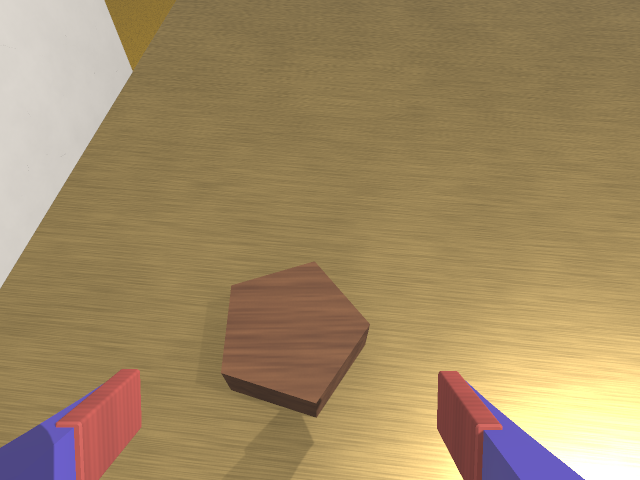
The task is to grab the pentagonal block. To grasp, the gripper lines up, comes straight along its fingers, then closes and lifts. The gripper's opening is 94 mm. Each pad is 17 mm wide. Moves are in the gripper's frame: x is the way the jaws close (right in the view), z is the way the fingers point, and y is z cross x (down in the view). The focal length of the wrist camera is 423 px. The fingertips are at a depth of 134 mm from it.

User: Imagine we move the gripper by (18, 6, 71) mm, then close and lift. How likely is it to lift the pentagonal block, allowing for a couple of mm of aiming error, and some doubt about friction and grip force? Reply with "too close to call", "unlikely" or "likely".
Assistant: unlikely

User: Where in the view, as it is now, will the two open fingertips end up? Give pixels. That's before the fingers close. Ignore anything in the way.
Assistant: (240, 342) and (433, 343)

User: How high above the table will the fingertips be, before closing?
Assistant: 18 mm

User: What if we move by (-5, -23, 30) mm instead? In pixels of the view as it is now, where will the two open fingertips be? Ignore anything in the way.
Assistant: (161, 304) and (405, 305)

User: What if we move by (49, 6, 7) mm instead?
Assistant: (297, 407) and (577, 409)

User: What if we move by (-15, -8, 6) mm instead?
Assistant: (102, 366) and (386, 368)

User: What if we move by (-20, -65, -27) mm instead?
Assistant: (1, 191) and (390, 192)

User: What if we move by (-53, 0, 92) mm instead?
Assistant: (114, 319) and (290, 320)

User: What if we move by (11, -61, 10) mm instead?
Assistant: (181, 205) and (467, 206)
